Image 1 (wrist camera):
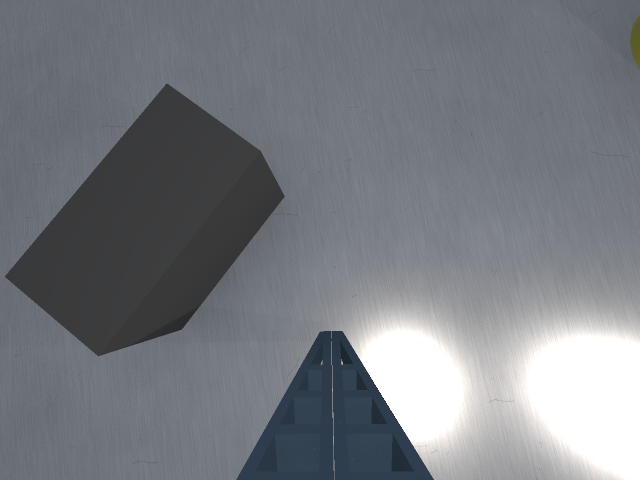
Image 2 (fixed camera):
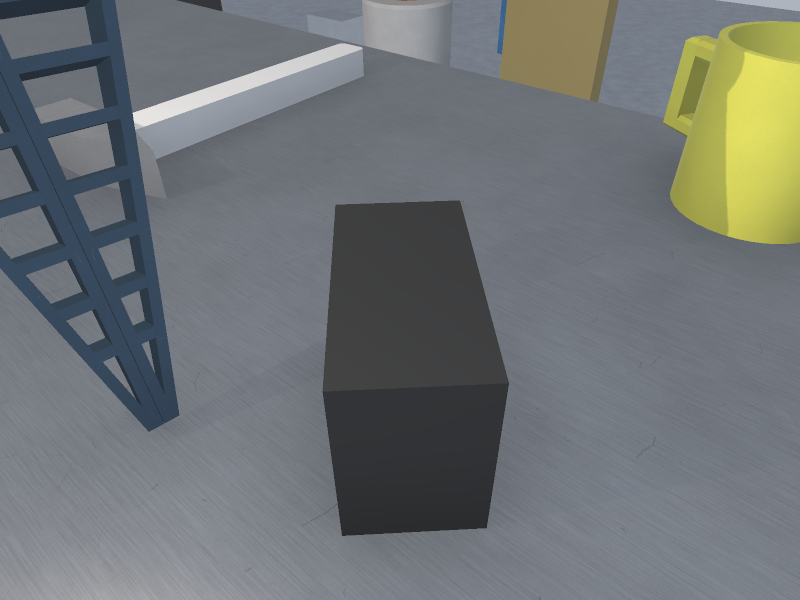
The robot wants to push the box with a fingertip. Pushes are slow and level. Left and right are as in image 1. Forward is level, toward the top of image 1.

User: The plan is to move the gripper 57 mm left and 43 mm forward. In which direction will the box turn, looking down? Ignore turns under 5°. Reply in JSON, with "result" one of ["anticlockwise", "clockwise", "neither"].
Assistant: {"result": "neither"}
